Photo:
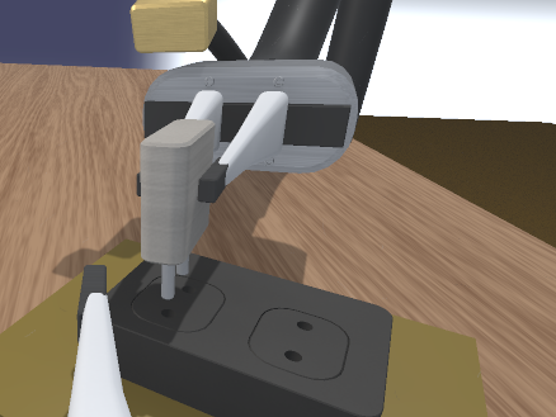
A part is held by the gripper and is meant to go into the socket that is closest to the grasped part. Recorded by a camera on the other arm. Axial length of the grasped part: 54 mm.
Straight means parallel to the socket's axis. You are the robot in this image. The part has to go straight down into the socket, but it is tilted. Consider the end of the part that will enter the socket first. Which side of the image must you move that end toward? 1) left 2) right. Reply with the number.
1
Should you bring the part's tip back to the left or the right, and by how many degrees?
The left, 4.9°
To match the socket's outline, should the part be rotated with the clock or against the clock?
with
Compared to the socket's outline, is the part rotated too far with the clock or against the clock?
against
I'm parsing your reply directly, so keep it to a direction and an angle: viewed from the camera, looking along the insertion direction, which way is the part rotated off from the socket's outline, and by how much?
counterclockwise 7.1°
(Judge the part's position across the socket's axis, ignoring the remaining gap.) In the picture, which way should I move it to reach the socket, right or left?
right
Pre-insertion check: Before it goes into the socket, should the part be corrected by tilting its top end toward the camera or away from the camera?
Its top end should be tilted 2.2° toward the camera.
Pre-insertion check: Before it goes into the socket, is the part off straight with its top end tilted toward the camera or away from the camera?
Its top end is tilted 2.2° away from the camera.
